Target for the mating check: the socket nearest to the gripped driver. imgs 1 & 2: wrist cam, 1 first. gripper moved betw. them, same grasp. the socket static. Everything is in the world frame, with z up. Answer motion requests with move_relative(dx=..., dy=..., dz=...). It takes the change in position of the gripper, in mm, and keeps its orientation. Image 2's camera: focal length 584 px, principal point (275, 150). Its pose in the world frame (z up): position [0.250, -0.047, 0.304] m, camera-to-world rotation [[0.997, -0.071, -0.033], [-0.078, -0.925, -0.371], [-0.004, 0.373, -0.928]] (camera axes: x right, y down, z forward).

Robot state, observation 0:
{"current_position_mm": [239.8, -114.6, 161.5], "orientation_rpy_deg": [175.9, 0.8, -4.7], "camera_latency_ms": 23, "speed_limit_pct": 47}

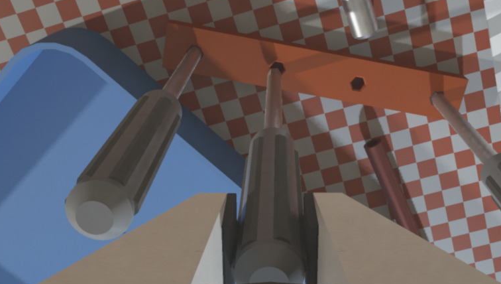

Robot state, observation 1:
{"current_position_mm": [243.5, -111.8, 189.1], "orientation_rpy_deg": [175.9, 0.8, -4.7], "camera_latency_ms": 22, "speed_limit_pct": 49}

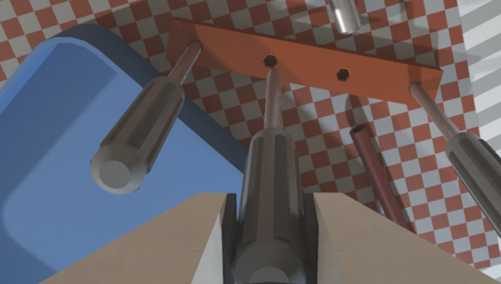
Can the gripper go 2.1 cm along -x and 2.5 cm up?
move_relative(dx=-21.0, dy=0.0, dz=25.0)
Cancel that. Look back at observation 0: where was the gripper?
[239.8, -114.6, 161.5]
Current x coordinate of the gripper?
243.5 mm
